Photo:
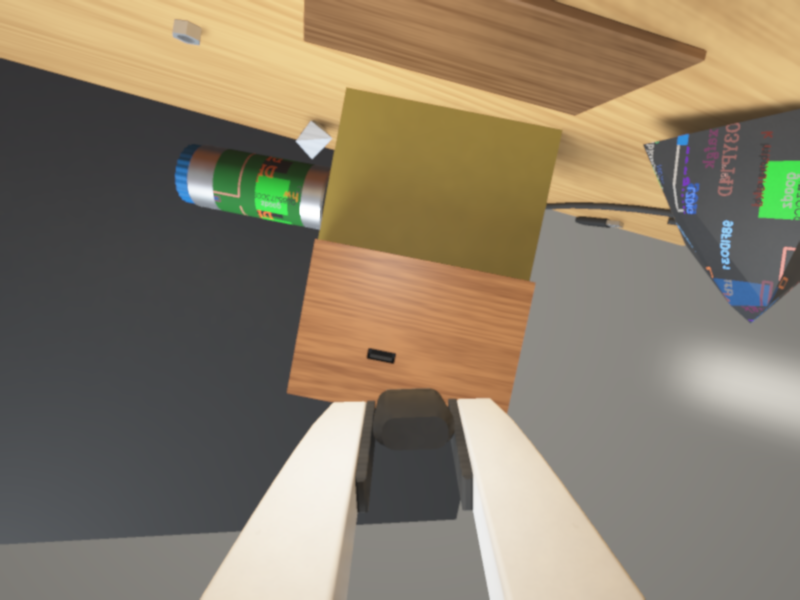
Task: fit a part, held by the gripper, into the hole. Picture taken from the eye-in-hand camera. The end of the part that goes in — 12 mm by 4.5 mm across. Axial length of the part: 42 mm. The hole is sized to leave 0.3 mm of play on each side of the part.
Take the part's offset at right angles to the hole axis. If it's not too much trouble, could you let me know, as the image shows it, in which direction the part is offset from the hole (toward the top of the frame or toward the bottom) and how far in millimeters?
Toward the top of the frame, 6 mm
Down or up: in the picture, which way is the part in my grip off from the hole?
up
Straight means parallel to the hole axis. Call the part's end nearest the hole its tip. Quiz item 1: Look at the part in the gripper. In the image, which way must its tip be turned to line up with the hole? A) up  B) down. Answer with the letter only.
A
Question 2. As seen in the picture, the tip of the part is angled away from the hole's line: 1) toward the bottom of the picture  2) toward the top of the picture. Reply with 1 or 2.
1
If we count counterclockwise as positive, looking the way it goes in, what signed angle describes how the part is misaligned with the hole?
13°
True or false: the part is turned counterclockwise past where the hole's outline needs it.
True
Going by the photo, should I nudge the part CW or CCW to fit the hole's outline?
Nudge it 13° CW.
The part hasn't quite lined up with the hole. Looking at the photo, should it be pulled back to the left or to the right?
It should be pulled back to the left.
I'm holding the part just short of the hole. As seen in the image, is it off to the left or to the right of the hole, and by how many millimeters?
To the right, 11 mm
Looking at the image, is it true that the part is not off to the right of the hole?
No
